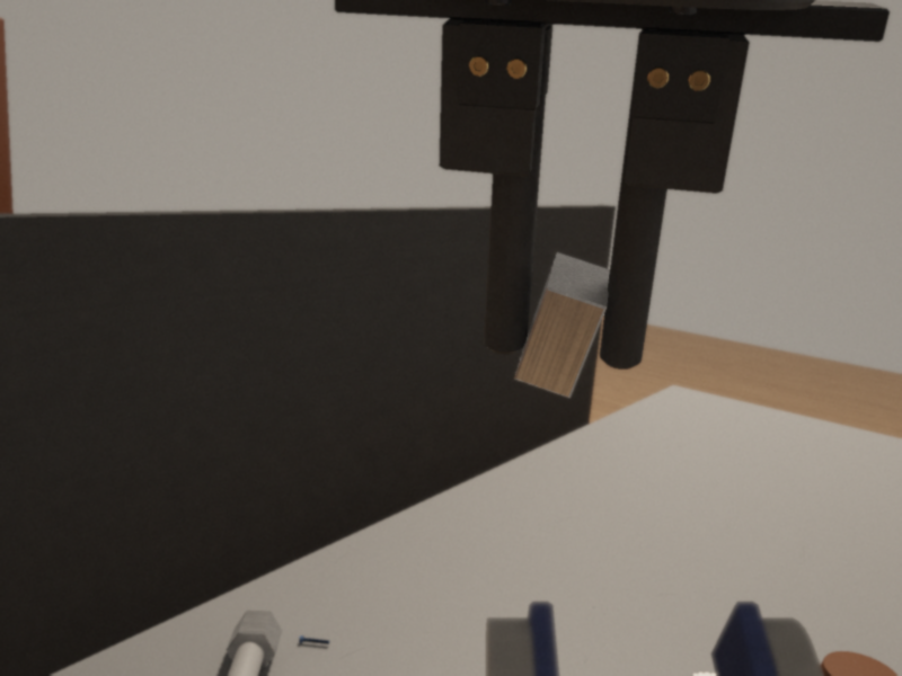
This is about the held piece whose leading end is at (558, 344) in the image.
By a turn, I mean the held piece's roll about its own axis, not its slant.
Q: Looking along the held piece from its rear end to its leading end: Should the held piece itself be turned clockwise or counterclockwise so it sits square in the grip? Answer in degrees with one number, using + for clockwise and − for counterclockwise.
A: 13.7

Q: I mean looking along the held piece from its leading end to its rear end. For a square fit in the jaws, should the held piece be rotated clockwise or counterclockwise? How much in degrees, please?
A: counterclockwise, 13.7°
